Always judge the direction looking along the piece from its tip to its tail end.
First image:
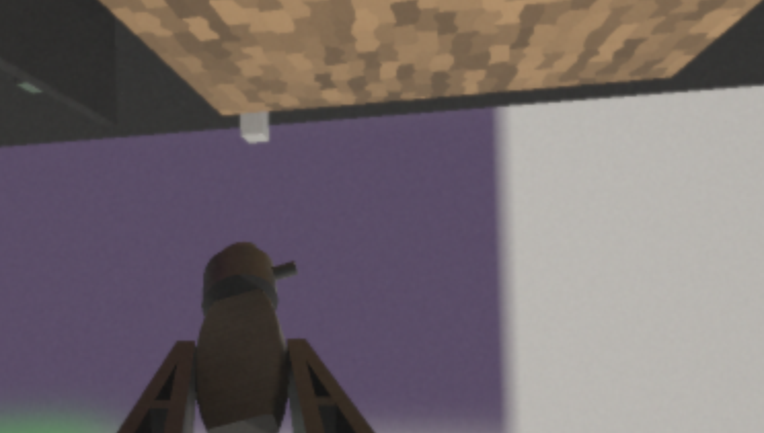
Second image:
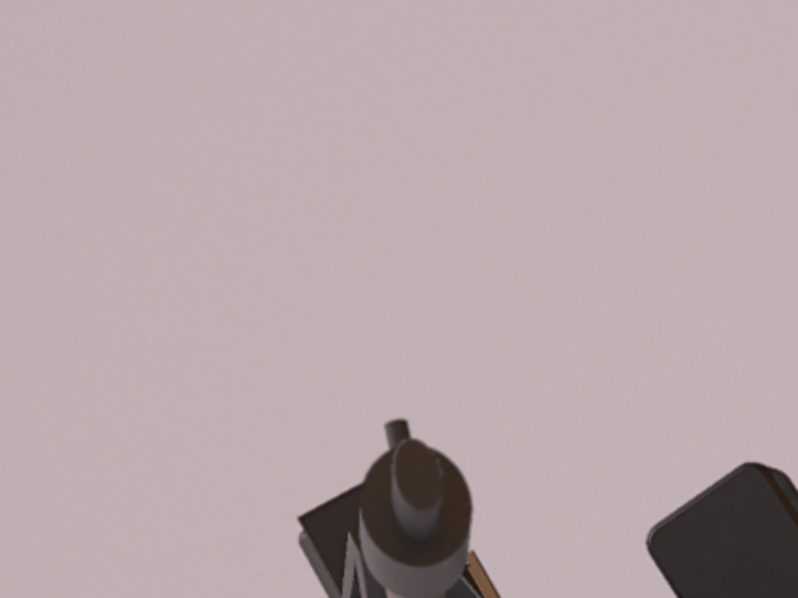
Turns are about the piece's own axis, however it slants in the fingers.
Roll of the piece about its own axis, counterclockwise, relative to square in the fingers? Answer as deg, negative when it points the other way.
-17

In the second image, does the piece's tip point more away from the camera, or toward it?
toward

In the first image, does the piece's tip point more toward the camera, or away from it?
away
